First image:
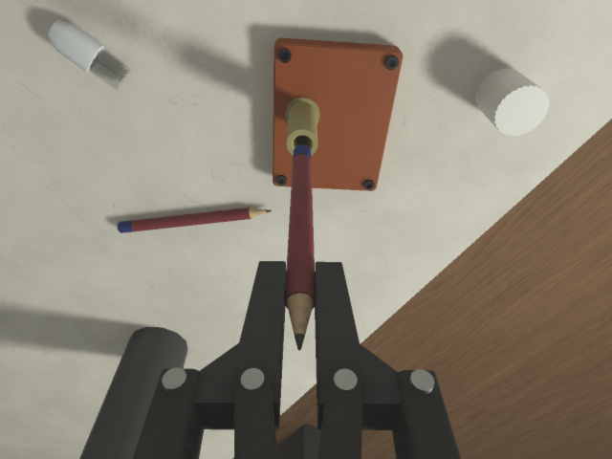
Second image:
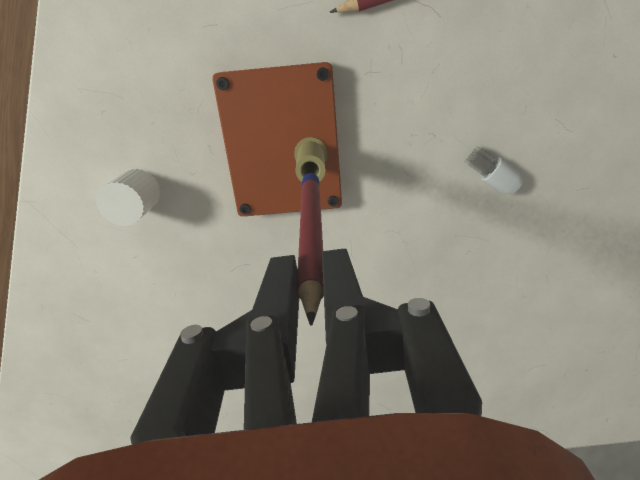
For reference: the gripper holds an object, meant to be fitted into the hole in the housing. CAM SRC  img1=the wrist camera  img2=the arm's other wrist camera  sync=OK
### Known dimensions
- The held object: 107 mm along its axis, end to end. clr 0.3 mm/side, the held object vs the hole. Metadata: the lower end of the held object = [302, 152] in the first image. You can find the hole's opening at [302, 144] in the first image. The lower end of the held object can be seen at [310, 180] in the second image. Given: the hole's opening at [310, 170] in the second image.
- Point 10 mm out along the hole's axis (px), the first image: [302, 154]
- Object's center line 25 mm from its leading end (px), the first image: [301, 178]
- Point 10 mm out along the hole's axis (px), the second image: [310, 176]
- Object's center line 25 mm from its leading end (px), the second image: [310, 200]
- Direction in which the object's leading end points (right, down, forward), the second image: [-0.03, -0.47, 0.88]
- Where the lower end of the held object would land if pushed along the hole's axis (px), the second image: [310, 173]
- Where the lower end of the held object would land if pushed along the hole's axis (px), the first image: [302, 140]
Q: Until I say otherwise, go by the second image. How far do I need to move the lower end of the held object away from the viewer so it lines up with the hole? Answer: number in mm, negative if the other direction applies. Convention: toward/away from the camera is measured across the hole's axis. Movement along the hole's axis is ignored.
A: -1.8
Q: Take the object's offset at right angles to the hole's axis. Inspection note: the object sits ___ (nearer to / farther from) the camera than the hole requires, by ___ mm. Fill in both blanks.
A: Farther from, 1.8 mm
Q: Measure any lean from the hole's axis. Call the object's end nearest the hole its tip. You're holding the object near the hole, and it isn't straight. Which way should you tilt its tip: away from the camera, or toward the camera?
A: away
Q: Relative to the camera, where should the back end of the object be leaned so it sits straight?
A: Toward the camera
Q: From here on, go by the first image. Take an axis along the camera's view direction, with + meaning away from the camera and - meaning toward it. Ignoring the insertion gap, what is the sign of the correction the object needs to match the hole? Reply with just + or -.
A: +
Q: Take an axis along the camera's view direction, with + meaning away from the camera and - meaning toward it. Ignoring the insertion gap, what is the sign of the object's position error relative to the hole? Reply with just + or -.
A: -
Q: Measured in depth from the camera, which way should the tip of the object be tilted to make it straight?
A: Toward the camera
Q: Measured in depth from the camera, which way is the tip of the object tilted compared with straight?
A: Away from the camera
